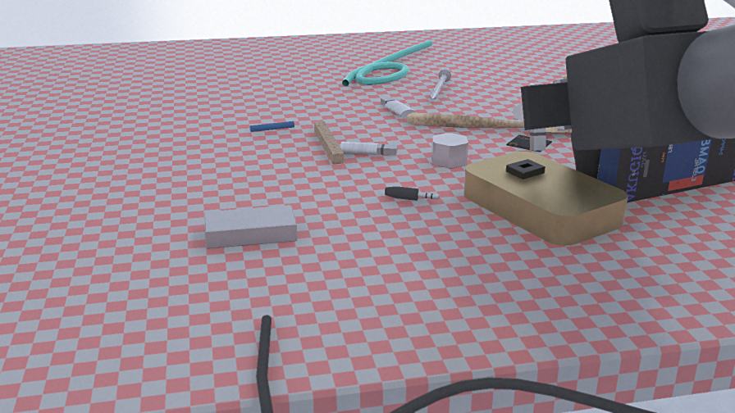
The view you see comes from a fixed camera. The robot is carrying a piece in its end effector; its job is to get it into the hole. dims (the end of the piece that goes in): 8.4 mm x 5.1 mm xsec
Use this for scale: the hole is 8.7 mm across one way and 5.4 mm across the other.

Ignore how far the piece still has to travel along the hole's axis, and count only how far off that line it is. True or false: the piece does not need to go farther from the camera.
True

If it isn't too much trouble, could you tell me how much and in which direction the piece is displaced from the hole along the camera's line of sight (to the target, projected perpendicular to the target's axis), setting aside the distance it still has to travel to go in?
3.9 mm away from the camera

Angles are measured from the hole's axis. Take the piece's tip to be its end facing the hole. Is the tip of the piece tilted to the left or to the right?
The tip is tilted to the right.

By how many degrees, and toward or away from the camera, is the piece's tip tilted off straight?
15 degrees, toward the camera.

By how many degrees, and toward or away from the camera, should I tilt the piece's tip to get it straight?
15 degrees, away from the camera.

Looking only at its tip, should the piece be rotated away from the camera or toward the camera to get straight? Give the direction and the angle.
Away from the camera, 15°

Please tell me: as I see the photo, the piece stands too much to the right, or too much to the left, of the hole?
Too much to the right

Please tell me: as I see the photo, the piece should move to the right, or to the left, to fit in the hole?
To the left
